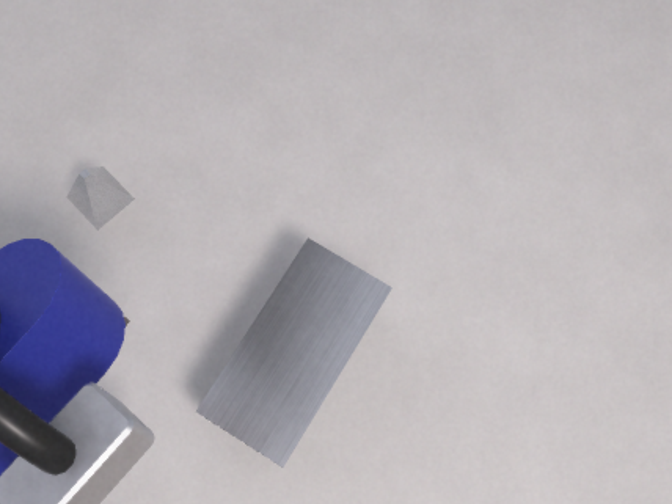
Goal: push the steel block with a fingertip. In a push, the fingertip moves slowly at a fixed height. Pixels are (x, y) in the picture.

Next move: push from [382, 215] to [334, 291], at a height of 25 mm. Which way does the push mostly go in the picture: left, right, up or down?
down

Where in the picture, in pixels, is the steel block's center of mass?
[294, 355]

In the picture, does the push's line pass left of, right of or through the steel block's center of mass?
Through it

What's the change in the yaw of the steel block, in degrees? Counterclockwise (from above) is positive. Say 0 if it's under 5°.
0
